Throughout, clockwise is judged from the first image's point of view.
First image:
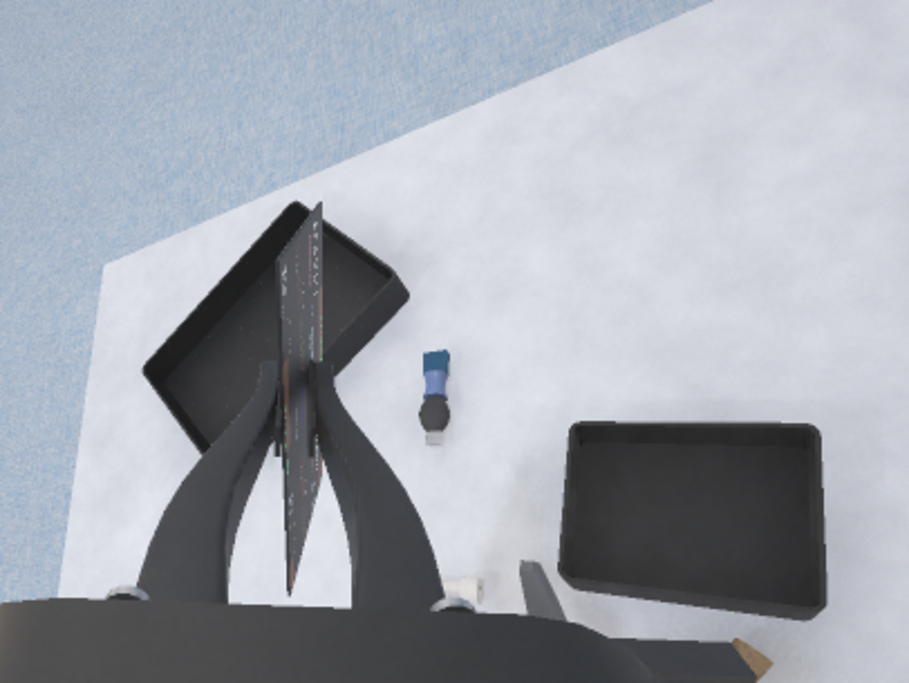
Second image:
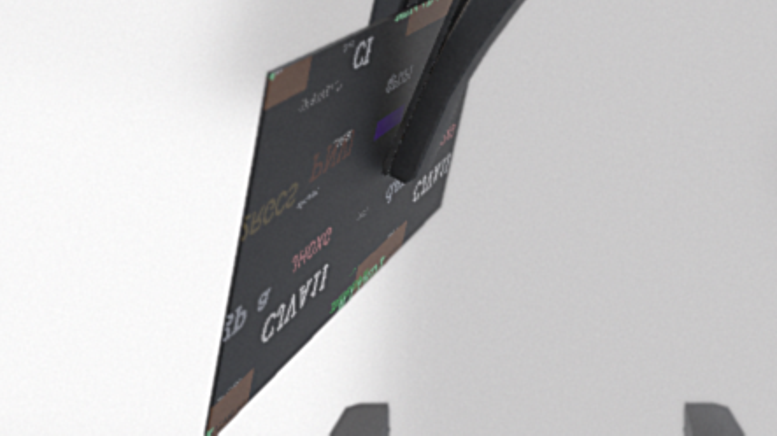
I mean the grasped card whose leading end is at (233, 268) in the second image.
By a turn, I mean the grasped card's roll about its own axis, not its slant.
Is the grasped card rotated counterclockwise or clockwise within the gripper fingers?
Clockwise
